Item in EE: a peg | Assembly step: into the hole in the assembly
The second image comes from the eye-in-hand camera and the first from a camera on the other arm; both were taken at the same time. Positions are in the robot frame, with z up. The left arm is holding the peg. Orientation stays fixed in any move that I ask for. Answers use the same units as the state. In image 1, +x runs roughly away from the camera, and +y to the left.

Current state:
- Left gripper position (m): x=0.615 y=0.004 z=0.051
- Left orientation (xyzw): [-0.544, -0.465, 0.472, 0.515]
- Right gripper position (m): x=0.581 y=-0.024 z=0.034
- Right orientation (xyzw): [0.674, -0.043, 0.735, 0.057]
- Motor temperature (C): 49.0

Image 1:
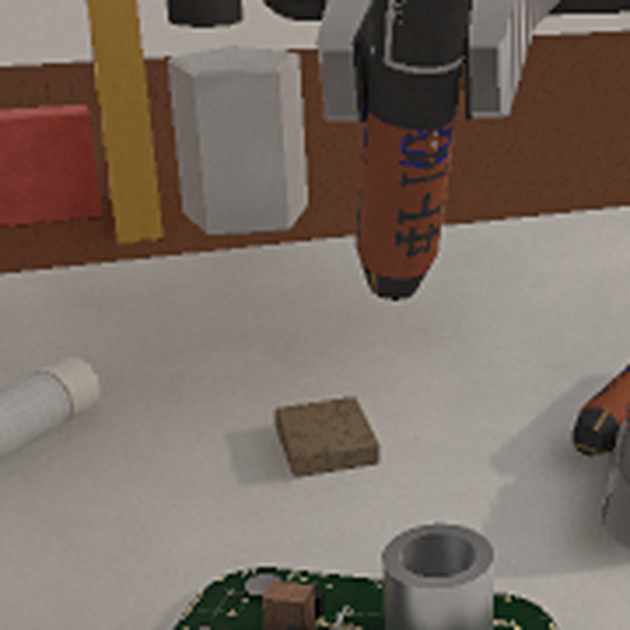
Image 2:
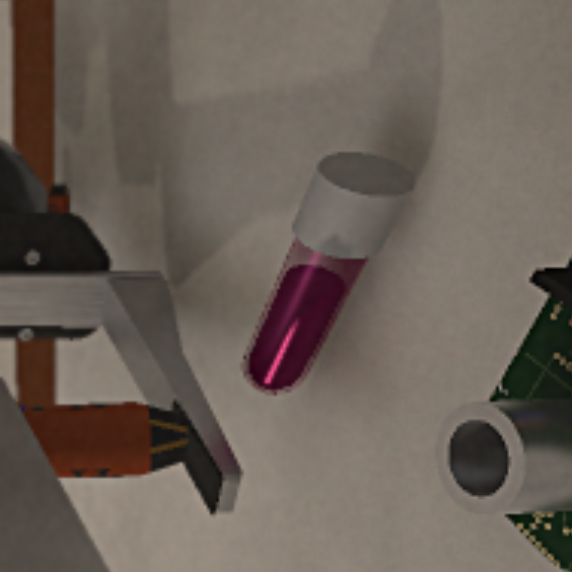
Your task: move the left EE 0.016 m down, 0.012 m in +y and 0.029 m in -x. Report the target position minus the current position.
x=-0.029 y=0.012 z=-0.016
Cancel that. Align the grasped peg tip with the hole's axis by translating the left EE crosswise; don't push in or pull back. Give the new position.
x=0.615 y=-0.002 z=0.051
